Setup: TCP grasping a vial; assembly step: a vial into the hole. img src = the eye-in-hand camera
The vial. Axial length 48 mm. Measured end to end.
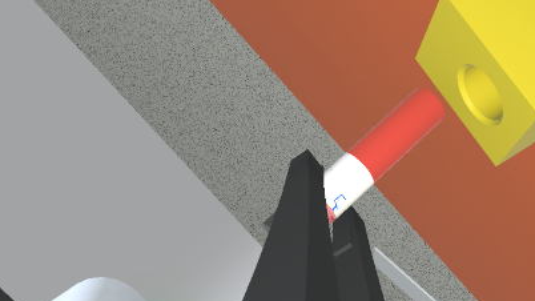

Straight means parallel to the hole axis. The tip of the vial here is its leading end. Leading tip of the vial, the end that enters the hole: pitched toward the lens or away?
Toward the lens
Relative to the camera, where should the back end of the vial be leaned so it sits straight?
Toward the camera
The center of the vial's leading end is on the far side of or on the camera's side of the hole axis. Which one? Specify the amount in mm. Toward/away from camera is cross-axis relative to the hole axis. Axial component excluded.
15.9 mm to the far side
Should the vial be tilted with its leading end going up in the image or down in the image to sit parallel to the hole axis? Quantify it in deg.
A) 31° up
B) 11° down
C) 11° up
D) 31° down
B
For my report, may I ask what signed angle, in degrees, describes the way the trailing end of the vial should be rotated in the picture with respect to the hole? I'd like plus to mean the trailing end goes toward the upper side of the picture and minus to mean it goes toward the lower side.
+11°
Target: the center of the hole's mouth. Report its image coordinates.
(479,95)
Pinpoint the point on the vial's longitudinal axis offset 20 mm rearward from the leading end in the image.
(370,158)
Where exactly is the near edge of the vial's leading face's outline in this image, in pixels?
(437,98)
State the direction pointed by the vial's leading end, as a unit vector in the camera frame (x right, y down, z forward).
[0.72, -0.66, 0.21]
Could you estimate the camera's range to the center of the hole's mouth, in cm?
16.7 cm
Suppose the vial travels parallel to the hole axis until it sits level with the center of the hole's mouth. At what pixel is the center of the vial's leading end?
(441,96)
